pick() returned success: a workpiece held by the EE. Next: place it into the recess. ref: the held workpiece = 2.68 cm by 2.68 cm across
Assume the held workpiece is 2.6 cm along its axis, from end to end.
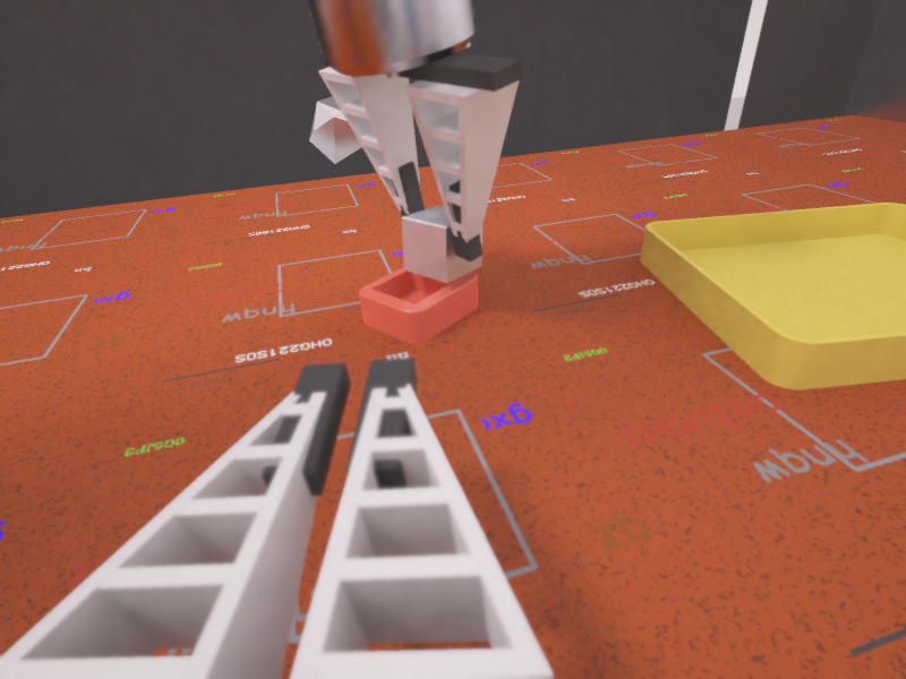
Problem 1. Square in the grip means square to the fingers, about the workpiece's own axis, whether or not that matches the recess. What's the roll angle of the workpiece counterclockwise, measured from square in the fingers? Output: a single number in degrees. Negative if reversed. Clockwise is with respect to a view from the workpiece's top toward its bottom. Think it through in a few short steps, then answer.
Across its bottom, its midline runs from [423, 263] to [463, 275]
Square in the fingers, that would run from [427, 262] to [459, 276]
So it's rolled about 12° counterclockwise
Final answer: 12
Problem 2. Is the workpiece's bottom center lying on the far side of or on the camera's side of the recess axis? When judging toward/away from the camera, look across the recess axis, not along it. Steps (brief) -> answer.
Bottom at [443, 269], recess at [413, 285]
Gap along the axis ≈ 2.8 mm
Pushed straight in, it lands at [443, 274]
Its miss has a component of 8.7 px away from the camera
Scale that way ≈ 0.88 px/mm
Offset = 8.7 / 0.88 = 9.9 mm
Final answer: far side
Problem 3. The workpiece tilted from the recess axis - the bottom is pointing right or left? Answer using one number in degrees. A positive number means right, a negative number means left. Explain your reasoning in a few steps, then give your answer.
Bottom at [443, 269]
20 mm back along its center line: [442, 229]
If it were straight, that would be at [440, 229]
The difference has a component of 1.9 px right
At about 2.13 px/mm, that's 1.9 / 2.13 = 0.9 mm
Its top leans asin(0.9 / 20) = 3° that way, so its bottom points left
Final answer: -3
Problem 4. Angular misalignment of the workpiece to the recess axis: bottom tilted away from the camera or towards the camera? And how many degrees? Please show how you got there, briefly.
If it were straight, the workpiece would be seen about 66° from end-on
It's seen about 69° from end-on
Its top leans 69 - 66 = 3° away from the camera, so its bottom points towards the camera
Final answer: 3° towards
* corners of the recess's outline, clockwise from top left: [371, 288], [411, 268], [454, 281], [414, 304]
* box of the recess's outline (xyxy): [371, 268, 454, 304]
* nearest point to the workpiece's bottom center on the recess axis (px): [412, 279]
